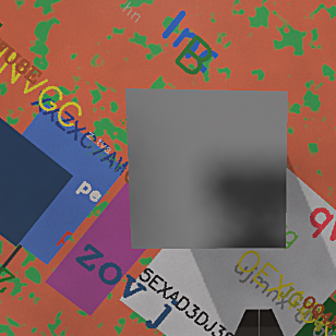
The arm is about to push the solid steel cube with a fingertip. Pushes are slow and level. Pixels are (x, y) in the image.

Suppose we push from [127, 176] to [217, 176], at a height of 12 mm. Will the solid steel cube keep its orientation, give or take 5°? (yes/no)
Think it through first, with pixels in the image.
In the image, it goes mostly right.
The center of mass is at [220, 175]. Projected to the push's height, it's at [224, 176].
The push's line passes through the center of mass.
Pushing right, through the center of mass, slides it with almost no turn.
Answer: yes
